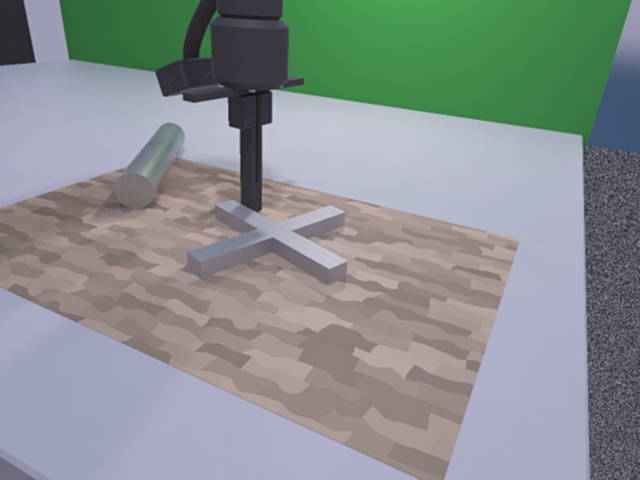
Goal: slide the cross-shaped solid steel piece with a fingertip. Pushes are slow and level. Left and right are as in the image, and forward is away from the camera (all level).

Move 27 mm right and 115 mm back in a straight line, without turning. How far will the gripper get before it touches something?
About 1 mm
